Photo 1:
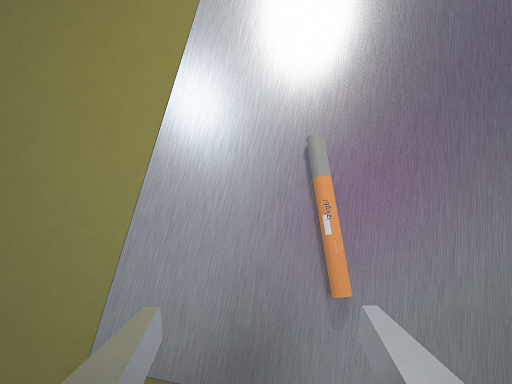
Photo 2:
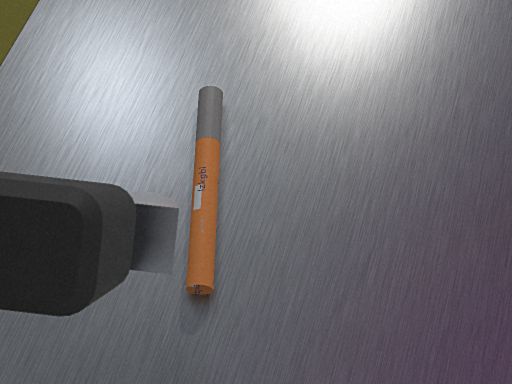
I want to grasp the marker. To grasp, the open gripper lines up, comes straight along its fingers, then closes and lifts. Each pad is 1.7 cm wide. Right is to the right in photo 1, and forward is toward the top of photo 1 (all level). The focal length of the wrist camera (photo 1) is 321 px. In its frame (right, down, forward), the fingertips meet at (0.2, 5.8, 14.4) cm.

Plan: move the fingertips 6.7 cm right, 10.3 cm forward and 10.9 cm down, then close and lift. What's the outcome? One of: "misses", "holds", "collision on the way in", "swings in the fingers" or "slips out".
holds
